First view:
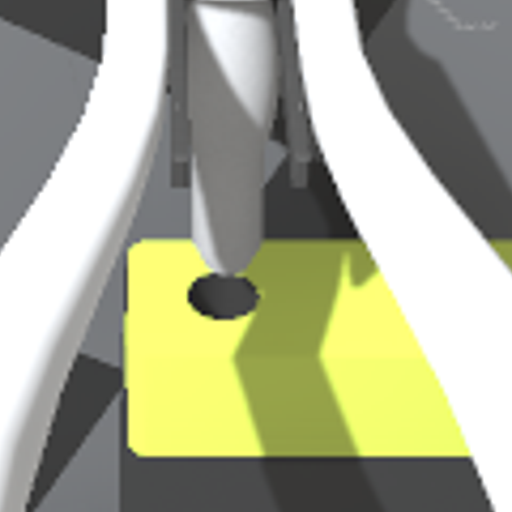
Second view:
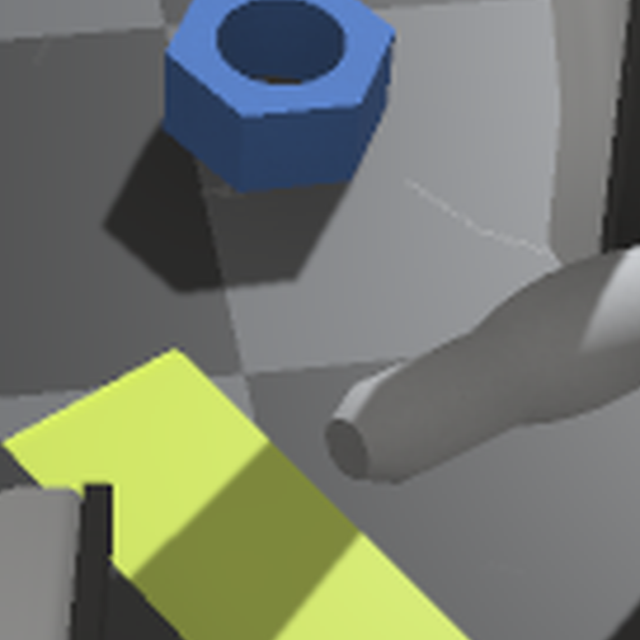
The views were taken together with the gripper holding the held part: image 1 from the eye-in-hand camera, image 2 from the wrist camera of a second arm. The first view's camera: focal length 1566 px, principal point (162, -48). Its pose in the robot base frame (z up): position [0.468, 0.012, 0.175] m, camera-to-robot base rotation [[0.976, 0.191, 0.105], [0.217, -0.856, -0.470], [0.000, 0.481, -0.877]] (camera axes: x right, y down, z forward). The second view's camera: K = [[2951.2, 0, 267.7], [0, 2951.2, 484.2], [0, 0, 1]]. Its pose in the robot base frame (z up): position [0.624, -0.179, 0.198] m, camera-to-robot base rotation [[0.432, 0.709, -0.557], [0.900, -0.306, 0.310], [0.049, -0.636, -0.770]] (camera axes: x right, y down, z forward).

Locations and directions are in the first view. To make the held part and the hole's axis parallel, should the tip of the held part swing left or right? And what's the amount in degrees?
1 degree left

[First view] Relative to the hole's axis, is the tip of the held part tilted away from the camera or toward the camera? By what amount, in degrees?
8 degrees toward

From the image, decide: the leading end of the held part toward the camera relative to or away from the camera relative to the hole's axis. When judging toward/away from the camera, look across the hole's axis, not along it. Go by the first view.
toward

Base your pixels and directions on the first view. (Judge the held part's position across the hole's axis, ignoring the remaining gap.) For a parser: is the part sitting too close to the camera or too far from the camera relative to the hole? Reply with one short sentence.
It is too close to the camera.

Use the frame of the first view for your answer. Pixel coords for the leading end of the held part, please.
(227, 263)

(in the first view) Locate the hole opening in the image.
(222, 295)

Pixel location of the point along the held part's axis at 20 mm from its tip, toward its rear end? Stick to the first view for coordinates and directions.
(228, 111)

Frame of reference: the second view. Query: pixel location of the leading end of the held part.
(347, 448)

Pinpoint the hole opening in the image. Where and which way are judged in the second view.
(258, 526)

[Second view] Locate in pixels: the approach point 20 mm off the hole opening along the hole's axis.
(461, 407)

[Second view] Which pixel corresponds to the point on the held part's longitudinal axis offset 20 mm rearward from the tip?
(540, 356)

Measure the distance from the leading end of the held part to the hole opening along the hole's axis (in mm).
8.0

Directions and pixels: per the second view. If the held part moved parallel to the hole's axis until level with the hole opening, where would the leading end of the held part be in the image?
(262, 497)

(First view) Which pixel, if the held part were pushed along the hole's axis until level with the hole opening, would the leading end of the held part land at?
(225, 315)

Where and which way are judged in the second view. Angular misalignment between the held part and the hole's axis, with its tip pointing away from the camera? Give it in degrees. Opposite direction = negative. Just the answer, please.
-7

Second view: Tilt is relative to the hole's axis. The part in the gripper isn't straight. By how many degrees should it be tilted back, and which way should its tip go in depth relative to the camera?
7°, tip away from the camera
